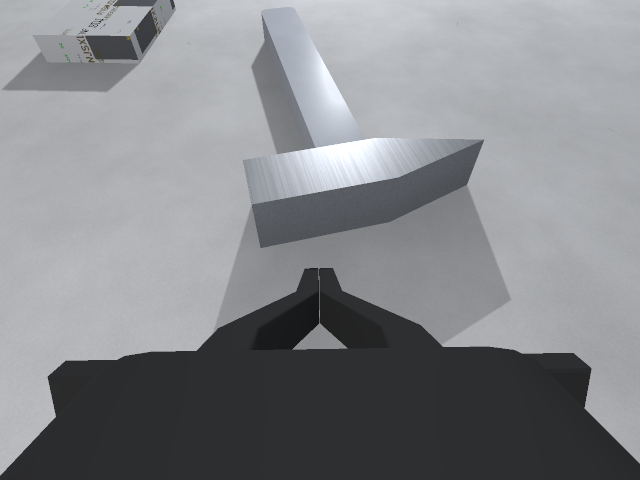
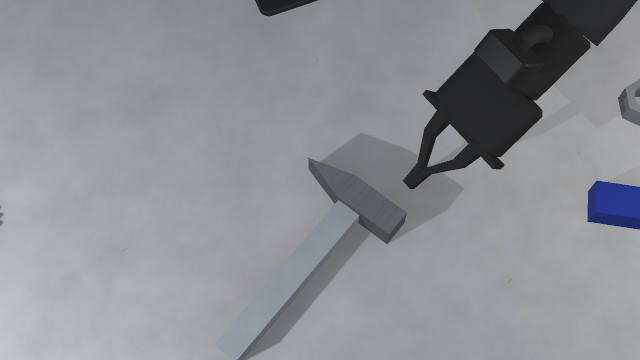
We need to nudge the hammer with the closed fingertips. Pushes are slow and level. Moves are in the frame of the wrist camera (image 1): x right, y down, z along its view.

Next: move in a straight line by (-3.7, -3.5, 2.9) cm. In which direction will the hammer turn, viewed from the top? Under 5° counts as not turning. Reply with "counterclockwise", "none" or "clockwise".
clockwise

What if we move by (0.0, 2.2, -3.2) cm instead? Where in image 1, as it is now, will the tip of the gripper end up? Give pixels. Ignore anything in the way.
(318, 374)
